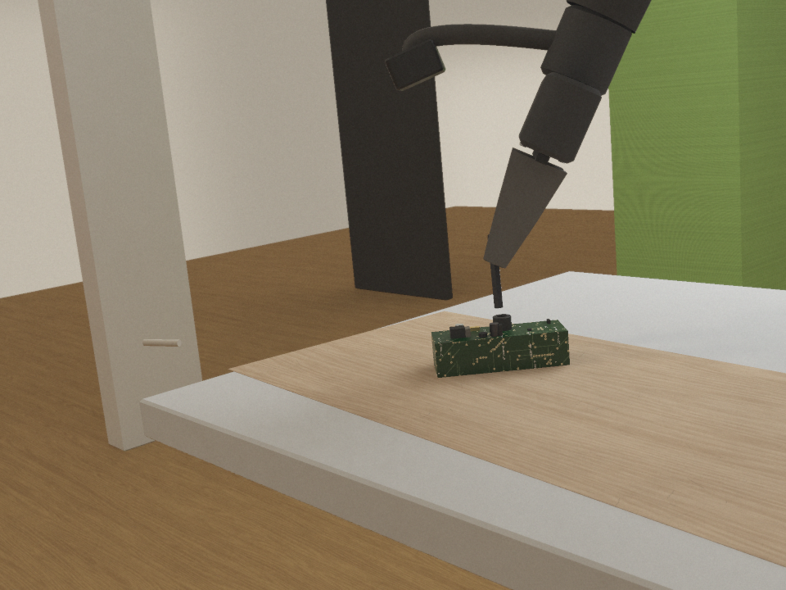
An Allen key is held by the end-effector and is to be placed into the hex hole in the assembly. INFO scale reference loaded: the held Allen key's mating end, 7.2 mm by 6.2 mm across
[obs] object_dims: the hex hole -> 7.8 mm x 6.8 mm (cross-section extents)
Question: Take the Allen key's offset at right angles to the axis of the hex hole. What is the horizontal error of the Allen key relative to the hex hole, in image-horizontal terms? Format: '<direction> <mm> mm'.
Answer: left 2 mm
